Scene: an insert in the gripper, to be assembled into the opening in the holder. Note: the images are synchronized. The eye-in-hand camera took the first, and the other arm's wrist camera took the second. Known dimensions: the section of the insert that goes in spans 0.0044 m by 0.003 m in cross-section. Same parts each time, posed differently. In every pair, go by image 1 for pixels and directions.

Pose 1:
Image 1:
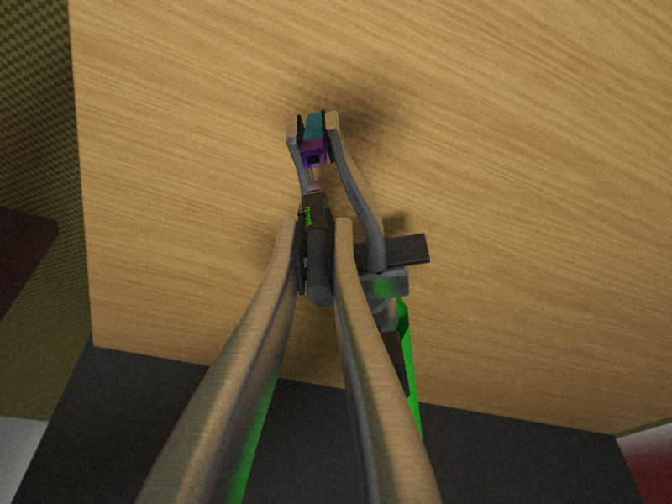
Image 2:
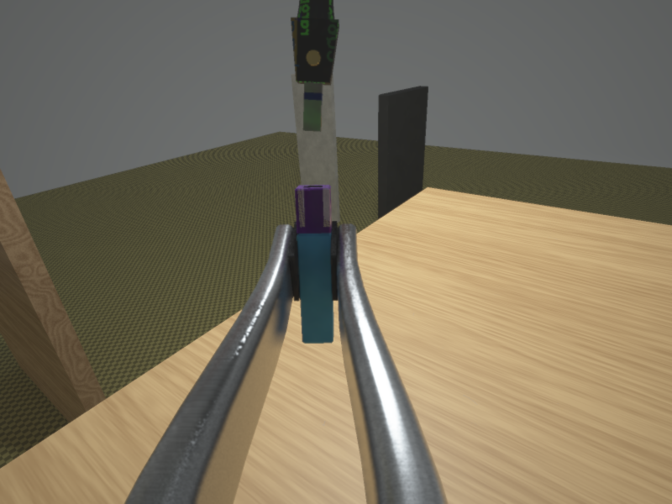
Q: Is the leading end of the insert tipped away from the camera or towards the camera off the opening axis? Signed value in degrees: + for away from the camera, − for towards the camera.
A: 1
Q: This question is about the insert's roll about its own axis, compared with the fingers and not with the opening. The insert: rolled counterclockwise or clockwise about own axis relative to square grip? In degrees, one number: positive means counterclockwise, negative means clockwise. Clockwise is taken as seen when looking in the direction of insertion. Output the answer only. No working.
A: 9

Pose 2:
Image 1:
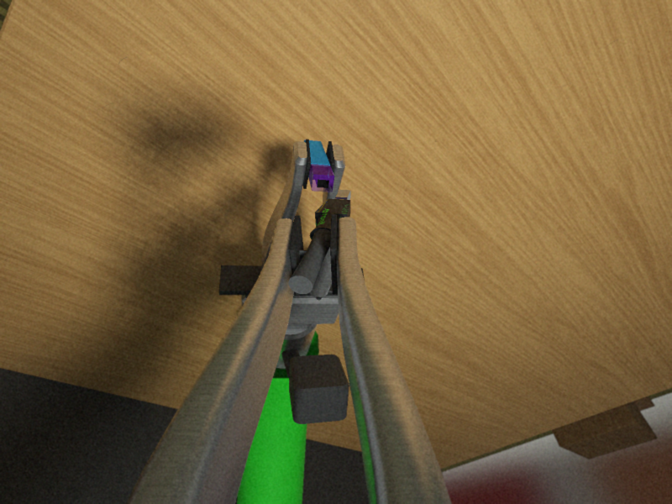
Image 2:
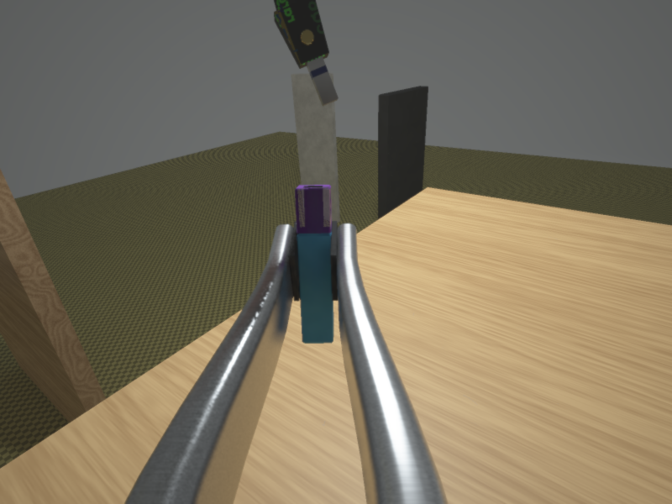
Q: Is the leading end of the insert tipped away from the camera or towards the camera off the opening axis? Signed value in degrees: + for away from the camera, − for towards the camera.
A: 10
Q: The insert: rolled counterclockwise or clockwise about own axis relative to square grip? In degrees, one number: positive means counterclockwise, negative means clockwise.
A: 0

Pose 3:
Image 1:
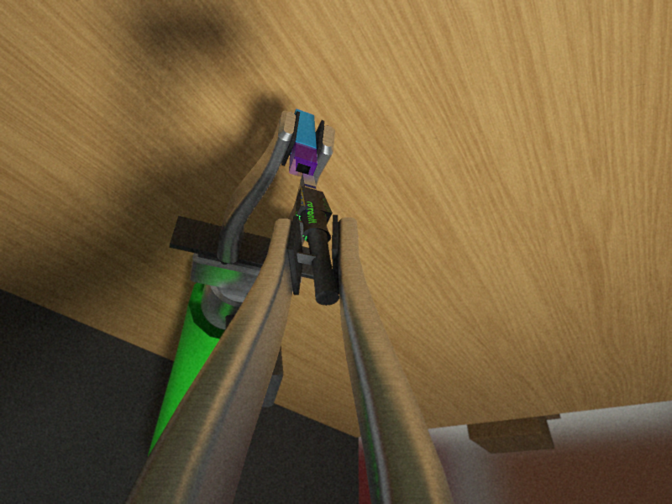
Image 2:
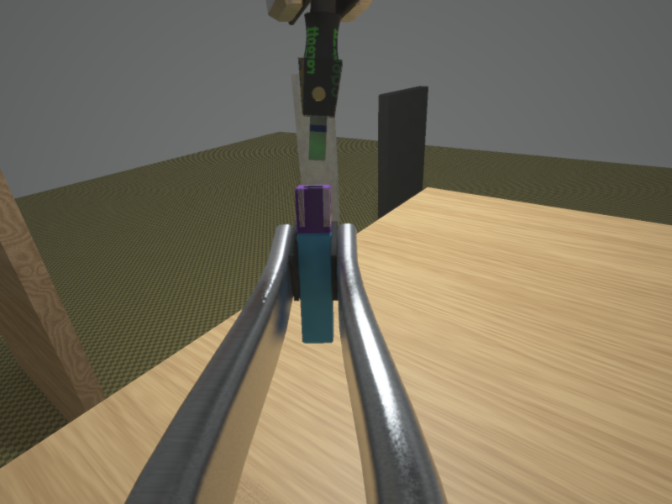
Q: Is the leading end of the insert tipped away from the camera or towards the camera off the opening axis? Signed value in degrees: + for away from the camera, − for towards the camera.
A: 0
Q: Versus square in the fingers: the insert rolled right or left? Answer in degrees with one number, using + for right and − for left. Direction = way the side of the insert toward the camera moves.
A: 24
